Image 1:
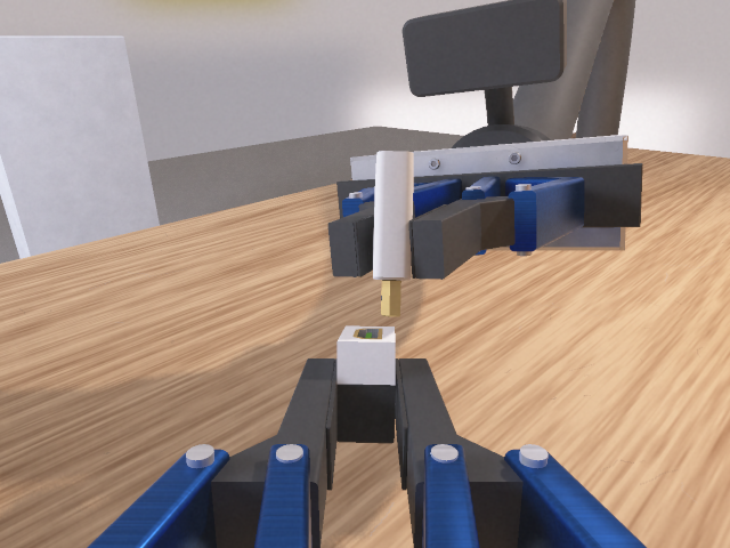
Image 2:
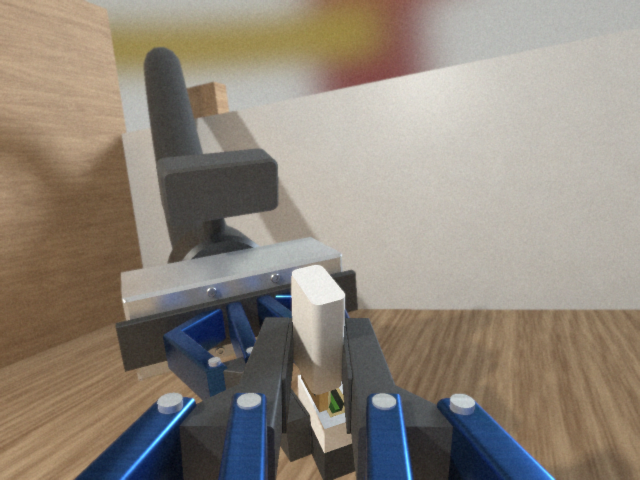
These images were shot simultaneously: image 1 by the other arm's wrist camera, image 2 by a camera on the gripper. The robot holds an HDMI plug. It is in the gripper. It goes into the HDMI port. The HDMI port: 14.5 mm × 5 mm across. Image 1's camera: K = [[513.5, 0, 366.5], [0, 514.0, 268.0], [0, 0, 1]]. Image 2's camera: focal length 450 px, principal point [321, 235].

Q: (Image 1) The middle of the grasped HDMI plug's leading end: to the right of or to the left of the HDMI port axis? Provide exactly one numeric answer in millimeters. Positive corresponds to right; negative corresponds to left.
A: 5.5

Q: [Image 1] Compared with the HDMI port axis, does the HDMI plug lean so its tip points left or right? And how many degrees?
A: Left, 1°

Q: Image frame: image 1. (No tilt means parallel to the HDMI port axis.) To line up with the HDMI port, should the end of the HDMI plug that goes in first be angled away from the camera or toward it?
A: away

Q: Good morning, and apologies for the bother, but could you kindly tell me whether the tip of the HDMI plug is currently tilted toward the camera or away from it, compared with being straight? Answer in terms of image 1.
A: Toward

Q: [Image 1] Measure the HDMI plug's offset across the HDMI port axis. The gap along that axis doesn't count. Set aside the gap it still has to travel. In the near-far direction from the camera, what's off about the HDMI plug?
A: It's too far from the camera.

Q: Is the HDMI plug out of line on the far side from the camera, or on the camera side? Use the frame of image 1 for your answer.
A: On the far side from the camera, 2.0 mm.
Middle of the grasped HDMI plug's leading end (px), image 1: [389, 314]
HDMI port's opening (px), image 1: [368, 333]
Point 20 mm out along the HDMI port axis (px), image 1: [369, 254]
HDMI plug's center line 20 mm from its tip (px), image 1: [391, 237]
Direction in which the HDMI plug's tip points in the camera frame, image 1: [-0.03, 1.00, -0.02]
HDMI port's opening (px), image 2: [330, 394]
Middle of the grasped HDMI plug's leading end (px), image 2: [316, 392]
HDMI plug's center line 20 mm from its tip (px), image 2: [317, 342]
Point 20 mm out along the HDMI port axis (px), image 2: [331, 343]
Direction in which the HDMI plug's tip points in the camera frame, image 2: [-0.01, 0.87, 0.49]
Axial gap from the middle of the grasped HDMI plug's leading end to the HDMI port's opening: 4.5 mm
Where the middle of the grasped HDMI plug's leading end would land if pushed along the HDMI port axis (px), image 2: [316, 404]
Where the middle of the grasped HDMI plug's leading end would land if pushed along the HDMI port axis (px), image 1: [389, 332]

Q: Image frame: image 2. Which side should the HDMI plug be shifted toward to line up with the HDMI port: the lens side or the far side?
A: the far side

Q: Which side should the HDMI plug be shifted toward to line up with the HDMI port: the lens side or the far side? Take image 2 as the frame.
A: the far side
